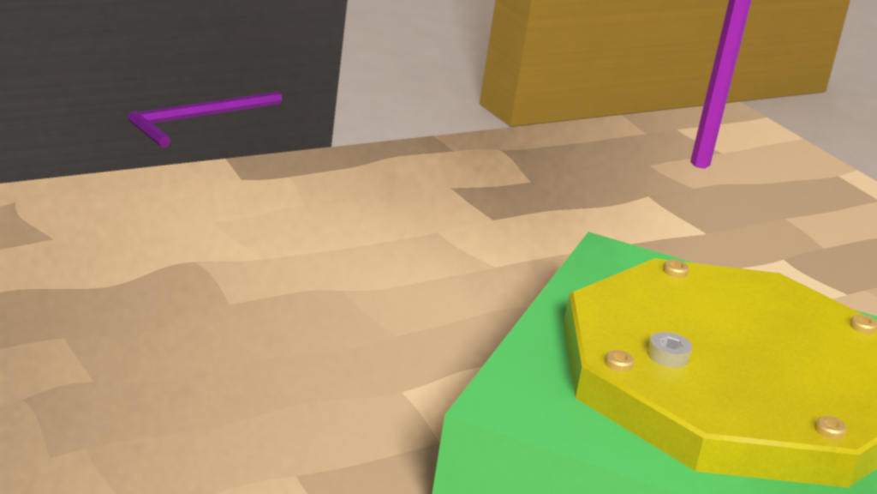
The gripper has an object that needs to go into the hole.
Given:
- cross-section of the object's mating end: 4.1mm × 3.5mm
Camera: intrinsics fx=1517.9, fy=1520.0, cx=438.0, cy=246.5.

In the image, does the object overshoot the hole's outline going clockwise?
No.
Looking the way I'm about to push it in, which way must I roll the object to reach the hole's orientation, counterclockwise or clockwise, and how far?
Clockwise, 13°.
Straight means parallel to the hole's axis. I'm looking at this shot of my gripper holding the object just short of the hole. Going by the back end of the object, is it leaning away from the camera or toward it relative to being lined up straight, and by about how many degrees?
Toward the camera, 3°
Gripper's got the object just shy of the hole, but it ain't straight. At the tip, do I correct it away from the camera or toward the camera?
Toward
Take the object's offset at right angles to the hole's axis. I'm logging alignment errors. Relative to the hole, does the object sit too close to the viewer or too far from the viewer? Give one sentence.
It sits too close to the viewer.
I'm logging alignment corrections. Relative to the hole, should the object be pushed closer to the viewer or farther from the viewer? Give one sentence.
It should be pushed farther from the viewer.
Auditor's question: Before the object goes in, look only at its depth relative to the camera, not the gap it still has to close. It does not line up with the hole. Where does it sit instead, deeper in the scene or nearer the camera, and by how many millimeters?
Nearer the camera, 7 mm
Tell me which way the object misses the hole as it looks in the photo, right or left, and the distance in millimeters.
Left, 3 millimeters
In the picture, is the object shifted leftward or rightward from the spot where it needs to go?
It's shifted leftward.
